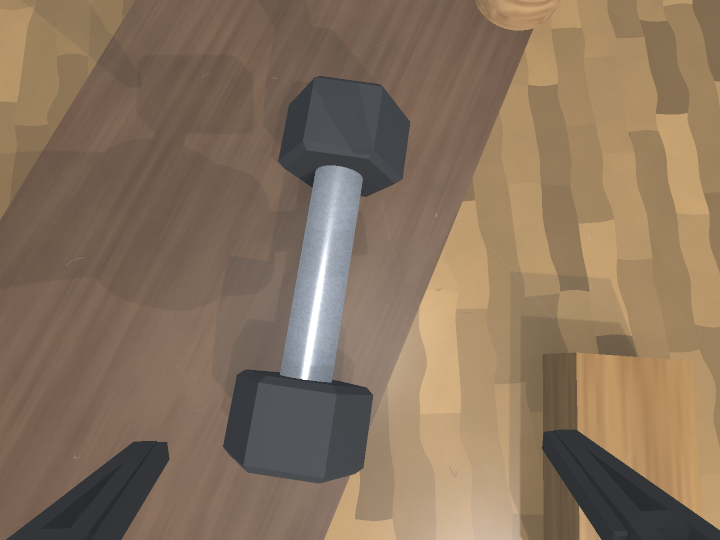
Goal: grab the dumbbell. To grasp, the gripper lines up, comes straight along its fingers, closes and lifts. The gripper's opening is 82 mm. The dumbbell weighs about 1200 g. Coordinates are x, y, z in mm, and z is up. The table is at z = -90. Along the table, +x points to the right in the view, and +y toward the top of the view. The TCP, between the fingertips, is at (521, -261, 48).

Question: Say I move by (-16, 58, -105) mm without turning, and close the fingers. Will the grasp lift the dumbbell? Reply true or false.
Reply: false
